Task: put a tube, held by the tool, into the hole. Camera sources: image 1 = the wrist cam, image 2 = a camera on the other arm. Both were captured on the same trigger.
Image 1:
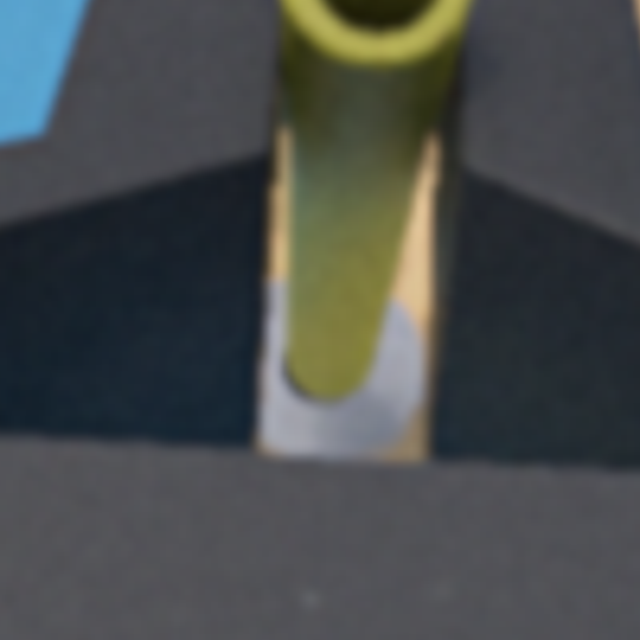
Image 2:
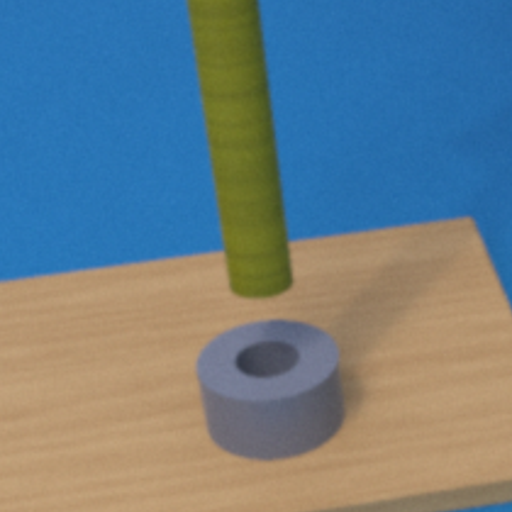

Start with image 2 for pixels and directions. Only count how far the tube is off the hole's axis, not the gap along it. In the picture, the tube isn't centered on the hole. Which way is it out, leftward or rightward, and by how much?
Rightward, 0.7 mm
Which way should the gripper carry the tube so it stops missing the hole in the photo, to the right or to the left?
It should carry it to the left.
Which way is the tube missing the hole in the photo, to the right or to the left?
It's missing it to the right.
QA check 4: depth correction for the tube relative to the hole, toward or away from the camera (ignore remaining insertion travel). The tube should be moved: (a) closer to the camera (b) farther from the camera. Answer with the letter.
a
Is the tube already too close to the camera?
No
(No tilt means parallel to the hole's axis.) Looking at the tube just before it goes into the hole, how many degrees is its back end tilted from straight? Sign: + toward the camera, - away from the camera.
-4°
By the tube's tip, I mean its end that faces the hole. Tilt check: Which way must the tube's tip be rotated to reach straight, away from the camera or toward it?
The tip must be rotated 4° away from the camera.
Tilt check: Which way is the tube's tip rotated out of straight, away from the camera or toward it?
The tip is rotated 4° toward the camera.
